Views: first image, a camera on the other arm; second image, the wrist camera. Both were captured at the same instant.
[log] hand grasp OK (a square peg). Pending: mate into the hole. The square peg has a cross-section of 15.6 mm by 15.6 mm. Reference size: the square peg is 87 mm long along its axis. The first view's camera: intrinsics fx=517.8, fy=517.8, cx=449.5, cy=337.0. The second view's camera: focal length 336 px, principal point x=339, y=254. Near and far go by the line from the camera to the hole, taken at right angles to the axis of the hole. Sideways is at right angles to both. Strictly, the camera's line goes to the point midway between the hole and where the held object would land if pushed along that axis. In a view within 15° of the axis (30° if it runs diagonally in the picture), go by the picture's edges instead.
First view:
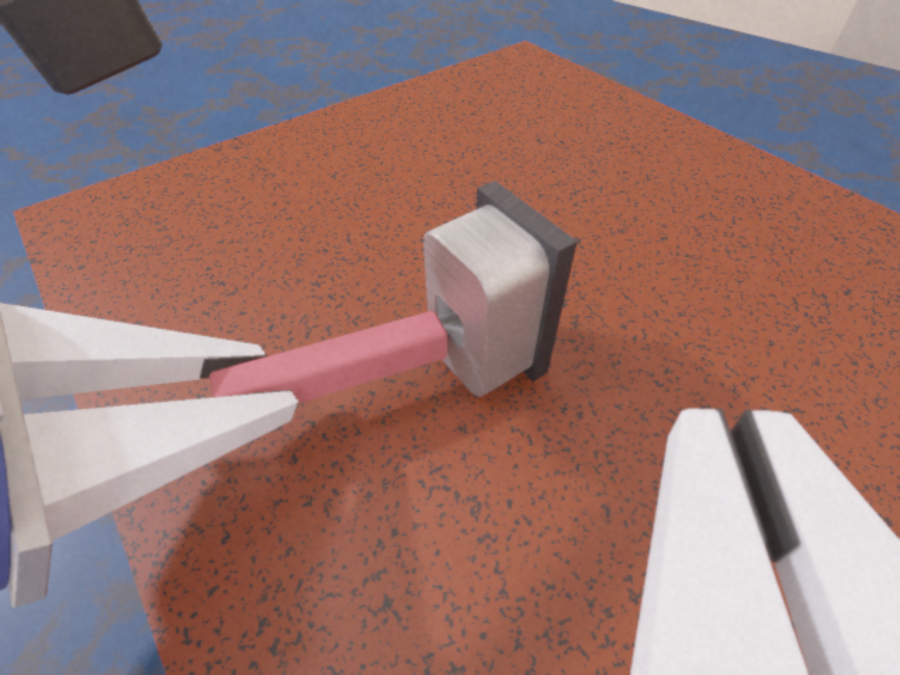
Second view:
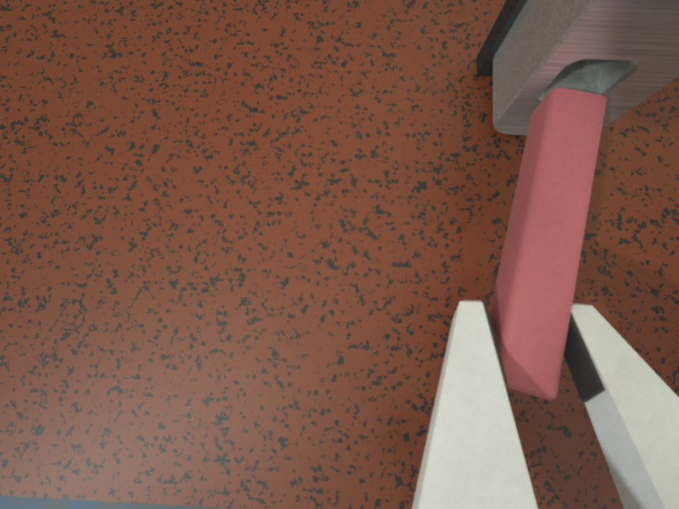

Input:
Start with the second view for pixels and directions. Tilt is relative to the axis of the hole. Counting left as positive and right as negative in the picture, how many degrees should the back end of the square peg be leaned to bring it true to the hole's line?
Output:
-9°

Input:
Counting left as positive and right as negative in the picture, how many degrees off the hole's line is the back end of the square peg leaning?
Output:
9°

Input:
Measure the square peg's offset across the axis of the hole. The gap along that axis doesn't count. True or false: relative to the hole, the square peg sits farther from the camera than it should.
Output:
True

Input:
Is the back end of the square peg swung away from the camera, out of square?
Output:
No

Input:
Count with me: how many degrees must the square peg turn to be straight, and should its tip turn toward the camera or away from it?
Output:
9 degrees, toward the camera.

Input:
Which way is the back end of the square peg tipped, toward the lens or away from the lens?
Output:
Toward the lens

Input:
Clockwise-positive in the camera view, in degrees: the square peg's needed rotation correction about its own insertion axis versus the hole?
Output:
3°

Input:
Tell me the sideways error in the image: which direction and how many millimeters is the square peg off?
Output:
Left, 4 mm

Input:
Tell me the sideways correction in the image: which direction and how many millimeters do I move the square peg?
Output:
Right, 4 mm
